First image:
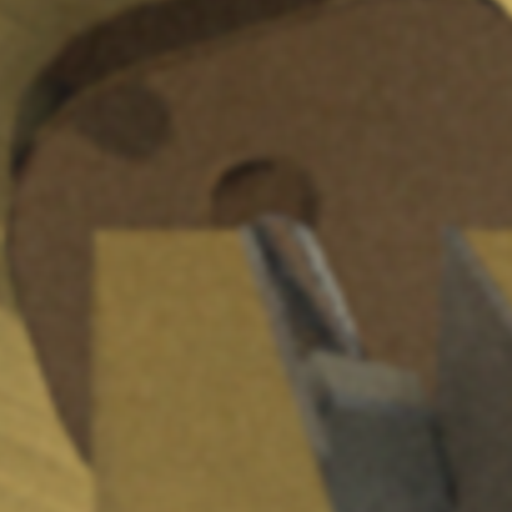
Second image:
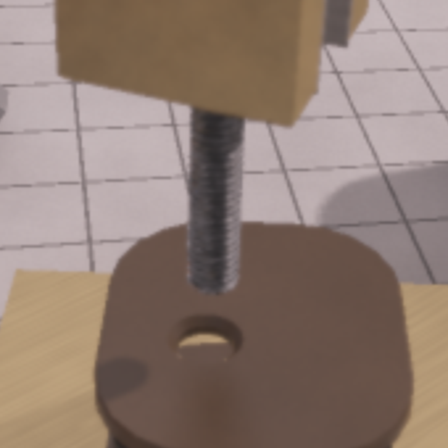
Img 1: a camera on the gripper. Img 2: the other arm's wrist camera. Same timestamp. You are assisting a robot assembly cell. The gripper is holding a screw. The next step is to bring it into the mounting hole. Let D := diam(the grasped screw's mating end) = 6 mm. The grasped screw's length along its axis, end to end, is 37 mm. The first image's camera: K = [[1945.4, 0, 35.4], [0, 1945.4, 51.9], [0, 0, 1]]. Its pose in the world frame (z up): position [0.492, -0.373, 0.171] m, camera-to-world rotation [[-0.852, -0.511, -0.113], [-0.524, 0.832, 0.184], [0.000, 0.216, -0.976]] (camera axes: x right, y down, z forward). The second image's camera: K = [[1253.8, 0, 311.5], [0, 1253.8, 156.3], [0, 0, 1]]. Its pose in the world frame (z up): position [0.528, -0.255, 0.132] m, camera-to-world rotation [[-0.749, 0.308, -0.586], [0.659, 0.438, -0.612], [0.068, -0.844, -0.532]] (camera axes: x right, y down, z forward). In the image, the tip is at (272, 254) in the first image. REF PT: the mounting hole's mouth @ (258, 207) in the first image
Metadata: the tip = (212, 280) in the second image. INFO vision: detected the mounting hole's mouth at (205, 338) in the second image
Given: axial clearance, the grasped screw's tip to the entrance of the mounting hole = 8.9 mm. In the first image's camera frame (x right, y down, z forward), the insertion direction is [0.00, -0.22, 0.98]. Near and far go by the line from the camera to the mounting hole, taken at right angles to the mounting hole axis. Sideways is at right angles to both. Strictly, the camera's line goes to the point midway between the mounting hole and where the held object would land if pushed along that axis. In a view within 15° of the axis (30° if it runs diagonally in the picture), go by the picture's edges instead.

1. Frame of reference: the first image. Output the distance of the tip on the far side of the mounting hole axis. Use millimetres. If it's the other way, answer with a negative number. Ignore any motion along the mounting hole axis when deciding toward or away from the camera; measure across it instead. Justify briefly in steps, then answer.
The first image: tip at (272, 254), mounting hole at (258, 207)
The second image: tip at (212, 280), mounting hole at (205, 338)
Let g be the gap along the axis, d the offset away from the first image's camera, and s the offset to the right in the first image
s ≈ -0.2 mm
In the first image it looks 3.3 mm out along the axis: 0.31 g + 0.95 d = 3.3
In the second image it looks 6.7 mm out along the axis: 0.76 g + 0.01 d + 0.65 s = 6.7
Solving: g = 9.0 mm, d = 0.5 mm
So: +0.5

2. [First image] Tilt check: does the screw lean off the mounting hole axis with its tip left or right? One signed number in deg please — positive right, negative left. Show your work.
Tip at (272, 254)
30 mm back along its center line: (339, 431)
If it were straight, that would be at (339, 431)
The difference has a component of 0.0 px left
At about 18.65 px/mm, that's 0.0 / 18.65 = 0.0 mm
Its back end leans asin(0.0 / 30) = 0° that way
So: 0
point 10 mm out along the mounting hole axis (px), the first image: (274, 251)
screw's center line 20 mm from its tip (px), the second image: (217, 131)
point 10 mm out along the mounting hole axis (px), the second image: (207, 271)
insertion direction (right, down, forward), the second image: [-0.07, 0.84, 0.53]
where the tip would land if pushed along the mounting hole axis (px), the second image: (210, 339)
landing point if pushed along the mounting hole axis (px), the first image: (258, 216)

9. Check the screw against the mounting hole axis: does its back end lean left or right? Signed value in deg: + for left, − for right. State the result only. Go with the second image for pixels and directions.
0
